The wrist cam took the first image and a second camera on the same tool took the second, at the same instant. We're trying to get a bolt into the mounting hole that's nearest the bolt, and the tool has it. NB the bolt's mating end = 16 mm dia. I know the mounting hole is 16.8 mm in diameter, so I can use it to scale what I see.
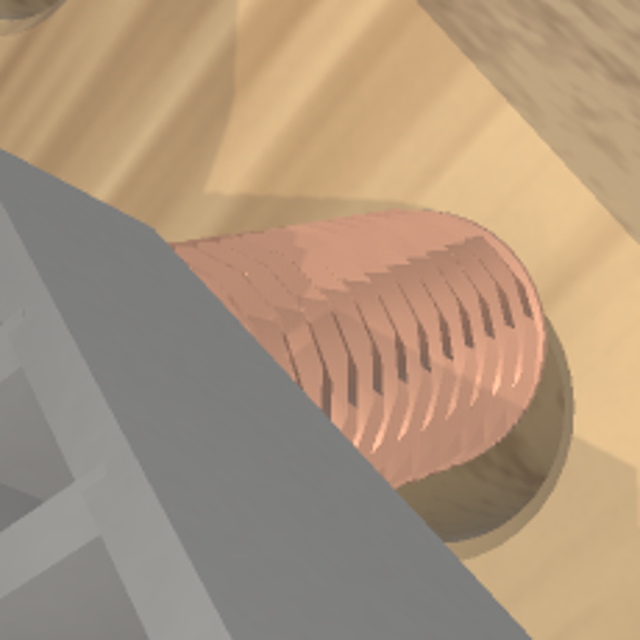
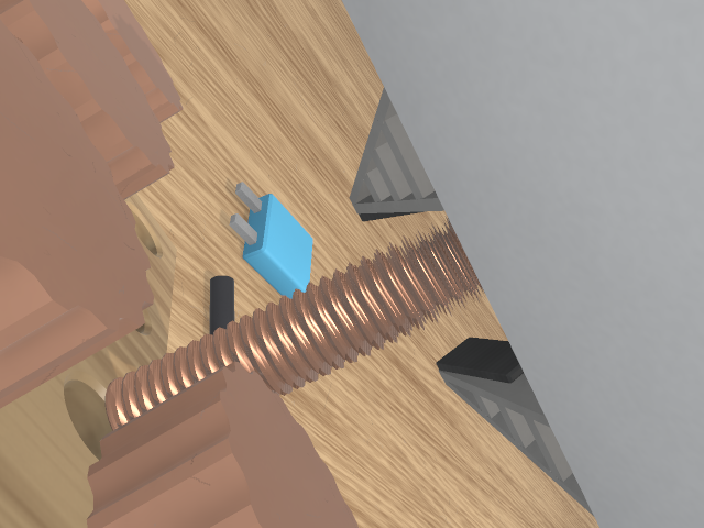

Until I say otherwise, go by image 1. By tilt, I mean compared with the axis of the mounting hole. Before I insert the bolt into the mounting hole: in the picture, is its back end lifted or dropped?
Dropped
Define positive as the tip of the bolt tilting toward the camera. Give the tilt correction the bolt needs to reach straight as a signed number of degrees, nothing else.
5
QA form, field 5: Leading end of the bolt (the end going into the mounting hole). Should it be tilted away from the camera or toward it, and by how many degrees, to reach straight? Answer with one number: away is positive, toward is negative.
-5°
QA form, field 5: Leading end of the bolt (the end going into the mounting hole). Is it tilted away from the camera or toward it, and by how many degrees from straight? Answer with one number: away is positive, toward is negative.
5°
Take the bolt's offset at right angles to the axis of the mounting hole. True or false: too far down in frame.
False
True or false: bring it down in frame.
True
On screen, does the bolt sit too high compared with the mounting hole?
Yes
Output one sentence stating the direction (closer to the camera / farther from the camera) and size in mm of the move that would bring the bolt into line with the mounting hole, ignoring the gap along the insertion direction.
Move it 2.0 mm farther from the camera.
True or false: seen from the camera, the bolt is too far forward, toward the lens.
True
